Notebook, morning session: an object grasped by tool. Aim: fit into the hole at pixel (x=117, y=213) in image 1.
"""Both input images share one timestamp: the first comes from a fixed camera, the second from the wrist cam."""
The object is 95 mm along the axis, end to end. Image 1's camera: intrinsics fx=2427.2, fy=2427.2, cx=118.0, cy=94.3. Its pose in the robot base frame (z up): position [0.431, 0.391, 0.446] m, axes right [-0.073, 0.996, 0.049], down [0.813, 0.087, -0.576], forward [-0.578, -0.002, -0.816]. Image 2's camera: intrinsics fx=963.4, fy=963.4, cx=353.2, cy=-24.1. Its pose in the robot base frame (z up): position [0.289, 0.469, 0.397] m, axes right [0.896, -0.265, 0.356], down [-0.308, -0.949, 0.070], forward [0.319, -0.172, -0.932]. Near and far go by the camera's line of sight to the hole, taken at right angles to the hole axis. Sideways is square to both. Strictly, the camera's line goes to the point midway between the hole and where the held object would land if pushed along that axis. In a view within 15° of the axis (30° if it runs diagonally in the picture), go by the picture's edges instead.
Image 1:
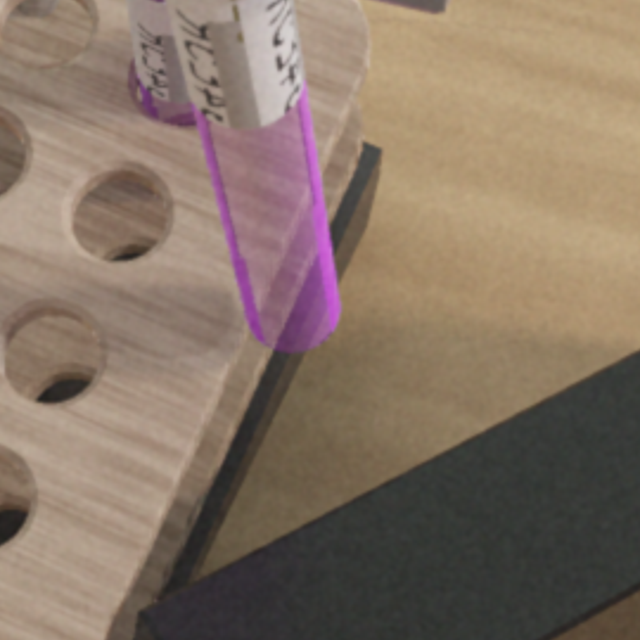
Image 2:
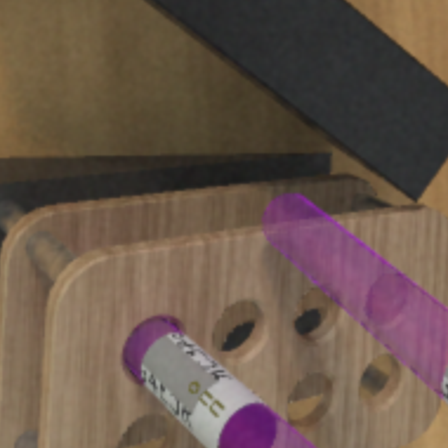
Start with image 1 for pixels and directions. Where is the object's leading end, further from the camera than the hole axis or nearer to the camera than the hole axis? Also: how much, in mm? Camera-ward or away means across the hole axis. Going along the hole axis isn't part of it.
nearer, 13.0 mm
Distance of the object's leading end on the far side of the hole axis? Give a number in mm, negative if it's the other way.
-13.0
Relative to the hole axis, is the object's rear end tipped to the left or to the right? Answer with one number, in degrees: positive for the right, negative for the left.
-4
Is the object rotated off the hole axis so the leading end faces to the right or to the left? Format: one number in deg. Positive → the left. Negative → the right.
-4
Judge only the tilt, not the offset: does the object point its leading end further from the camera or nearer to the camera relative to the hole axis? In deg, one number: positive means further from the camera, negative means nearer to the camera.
-6
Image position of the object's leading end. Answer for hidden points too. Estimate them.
(292, 312)
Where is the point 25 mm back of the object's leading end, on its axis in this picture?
(270, 200)
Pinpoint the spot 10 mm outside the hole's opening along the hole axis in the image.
(111, 178)
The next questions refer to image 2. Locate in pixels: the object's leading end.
(284, 217)
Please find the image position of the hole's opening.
(242, 331)
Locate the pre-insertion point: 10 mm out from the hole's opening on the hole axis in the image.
(274, 355)
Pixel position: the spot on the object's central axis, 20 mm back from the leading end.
(350, 272)
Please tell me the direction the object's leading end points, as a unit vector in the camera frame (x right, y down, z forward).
[-0.53, -0.19, 0.83]
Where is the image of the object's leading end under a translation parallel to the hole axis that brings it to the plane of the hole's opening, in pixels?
(269, 209)
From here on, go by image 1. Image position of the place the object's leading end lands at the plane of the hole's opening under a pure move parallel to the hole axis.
(292, 326)
